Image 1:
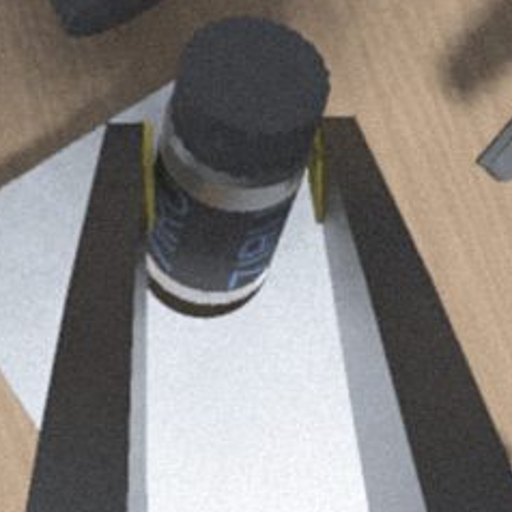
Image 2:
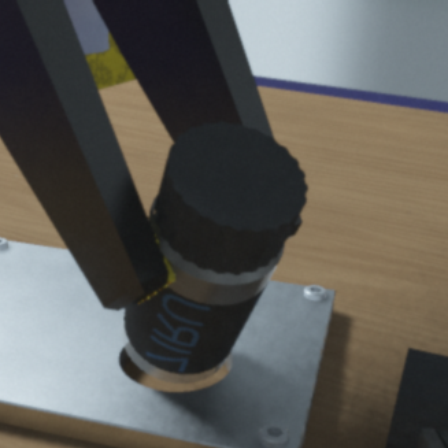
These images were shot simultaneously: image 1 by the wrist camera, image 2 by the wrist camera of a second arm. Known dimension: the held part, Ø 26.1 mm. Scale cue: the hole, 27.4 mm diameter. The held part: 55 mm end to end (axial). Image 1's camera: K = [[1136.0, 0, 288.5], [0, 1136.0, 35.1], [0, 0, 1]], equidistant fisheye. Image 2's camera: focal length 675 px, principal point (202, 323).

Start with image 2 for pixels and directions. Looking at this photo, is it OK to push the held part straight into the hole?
No. Swing the held part's back end 11° to the left and 27° away from the viewer, pivoting on its lower end. Then push it straight in.
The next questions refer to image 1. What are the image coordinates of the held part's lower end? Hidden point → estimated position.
(204, 251)
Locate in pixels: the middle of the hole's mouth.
(203, 251)
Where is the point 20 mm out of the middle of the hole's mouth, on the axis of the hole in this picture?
(204, 245)
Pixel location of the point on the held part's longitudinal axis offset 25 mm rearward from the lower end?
(225, 179)
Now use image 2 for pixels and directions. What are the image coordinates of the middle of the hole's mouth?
(175, 357)
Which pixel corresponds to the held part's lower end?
(175, 337)
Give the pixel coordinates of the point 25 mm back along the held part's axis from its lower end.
(199, 276)
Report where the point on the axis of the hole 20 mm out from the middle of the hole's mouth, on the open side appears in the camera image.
(176, 283)
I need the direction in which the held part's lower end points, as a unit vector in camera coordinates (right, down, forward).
[-0.23, 0.52, 0.82]
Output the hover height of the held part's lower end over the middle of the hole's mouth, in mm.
5.5
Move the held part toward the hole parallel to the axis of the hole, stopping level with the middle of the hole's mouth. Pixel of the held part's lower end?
(175, 357)
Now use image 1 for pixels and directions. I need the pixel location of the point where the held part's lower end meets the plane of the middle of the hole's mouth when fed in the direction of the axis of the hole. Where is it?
(204, 252)
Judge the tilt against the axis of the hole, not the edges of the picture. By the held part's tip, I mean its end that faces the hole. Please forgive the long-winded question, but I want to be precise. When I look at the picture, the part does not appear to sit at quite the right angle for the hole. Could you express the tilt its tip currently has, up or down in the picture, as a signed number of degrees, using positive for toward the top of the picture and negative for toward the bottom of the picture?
-28°
